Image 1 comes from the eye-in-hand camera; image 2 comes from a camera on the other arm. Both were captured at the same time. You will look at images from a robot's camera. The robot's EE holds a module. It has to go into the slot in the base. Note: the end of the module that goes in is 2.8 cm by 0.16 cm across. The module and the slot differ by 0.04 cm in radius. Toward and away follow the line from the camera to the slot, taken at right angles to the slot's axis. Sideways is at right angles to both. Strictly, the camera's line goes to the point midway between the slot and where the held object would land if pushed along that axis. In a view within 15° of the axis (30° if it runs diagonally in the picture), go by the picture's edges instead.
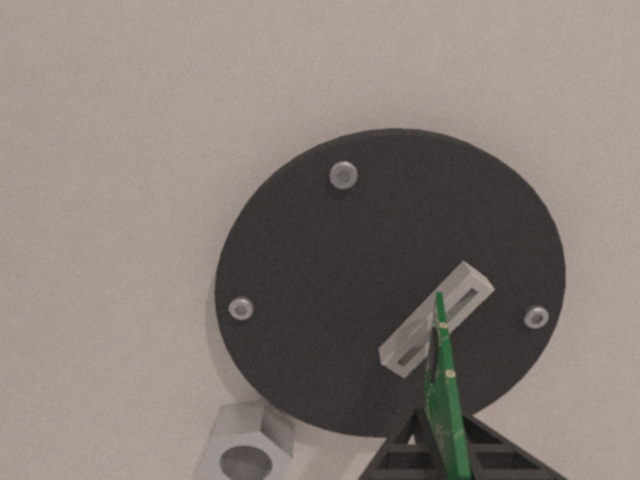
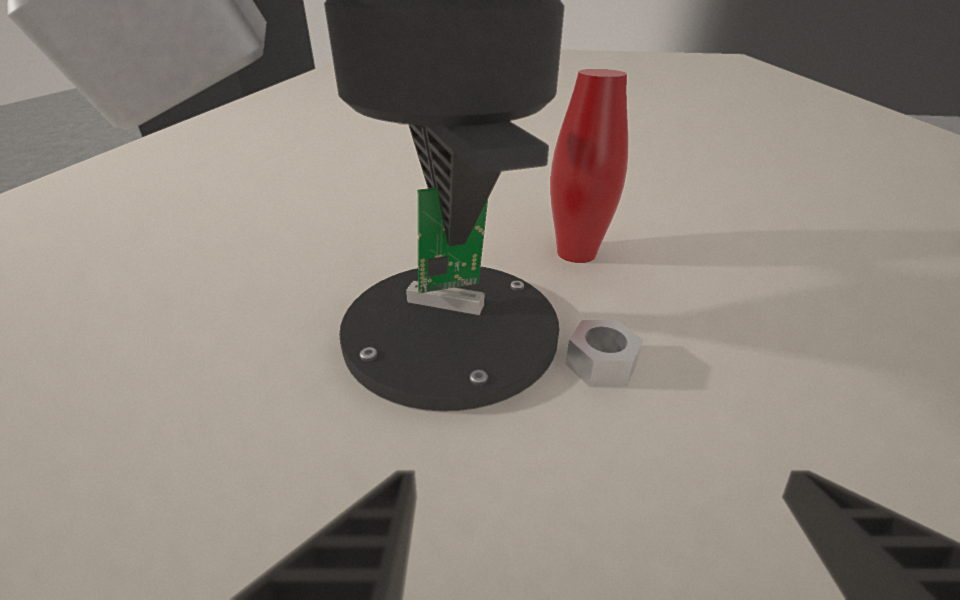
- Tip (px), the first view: [432, 338]
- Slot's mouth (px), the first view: [436, 329]
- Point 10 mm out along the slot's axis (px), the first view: [446, 352]
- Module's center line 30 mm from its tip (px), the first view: [441, 431]
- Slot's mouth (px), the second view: [445, 290]
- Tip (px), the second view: [448, 287]
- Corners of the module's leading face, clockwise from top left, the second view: [417, 291], [477, 281], [478, 283], [418, 294]
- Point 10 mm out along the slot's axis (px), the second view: [444, 271]
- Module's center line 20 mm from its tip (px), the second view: [450, 252]
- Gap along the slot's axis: 2.2 mm
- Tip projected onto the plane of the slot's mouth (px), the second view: [449, 291]
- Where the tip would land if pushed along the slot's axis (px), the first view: [430, 333]

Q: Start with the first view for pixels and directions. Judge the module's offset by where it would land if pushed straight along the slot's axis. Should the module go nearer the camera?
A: Yes

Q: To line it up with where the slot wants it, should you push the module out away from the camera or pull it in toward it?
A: Pull in

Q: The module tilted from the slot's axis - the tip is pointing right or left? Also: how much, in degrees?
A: Right, 9.3 degrees

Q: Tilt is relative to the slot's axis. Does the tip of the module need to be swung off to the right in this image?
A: No.

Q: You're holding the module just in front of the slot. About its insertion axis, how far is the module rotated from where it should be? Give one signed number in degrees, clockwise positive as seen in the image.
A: -36.4°

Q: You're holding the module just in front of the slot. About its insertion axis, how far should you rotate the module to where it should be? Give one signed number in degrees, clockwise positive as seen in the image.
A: +36.4°

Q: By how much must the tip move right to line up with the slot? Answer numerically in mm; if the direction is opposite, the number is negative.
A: 1.7

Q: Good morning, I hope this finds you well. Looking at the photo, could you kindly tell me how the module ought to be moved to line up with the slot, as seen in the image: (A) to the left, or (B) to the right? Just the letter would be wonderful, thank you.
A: B

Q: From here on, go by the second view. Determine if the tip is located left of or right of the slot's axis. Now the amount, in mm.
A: Right, 1.7 mm

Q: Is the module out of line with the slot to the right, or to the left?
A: right

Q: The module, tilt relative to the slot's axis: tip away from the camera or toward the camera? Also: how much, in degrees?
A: Away, 8.8 degrees

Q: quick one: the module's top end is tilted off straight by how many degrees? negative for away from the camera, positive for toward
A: +8.8°
